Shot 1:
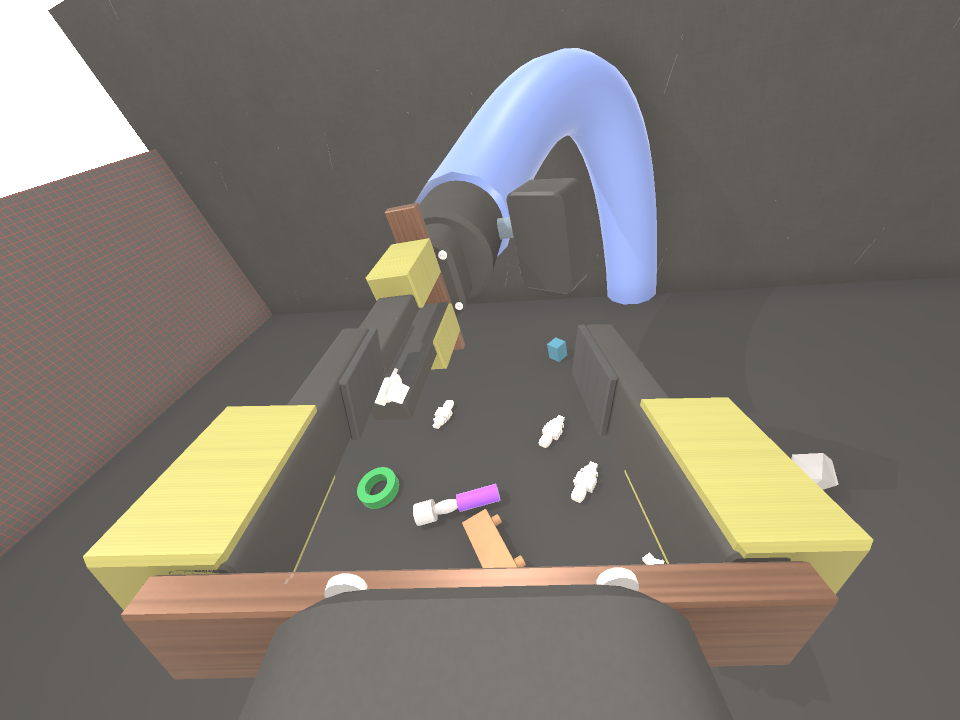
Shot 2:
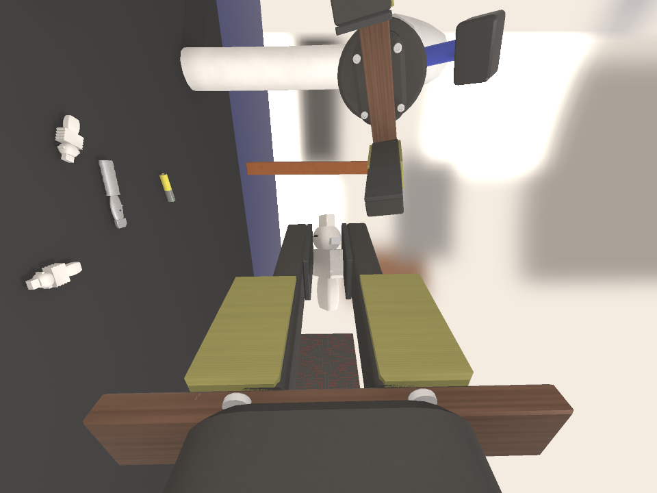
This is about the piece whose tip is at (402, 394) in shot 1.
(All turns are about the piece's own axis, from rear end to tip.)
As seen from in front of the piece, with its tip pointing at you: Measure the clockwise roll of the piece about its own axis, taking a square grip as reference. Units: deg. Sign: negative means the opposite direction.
-31

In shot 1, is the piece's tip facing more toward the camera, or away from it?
toward
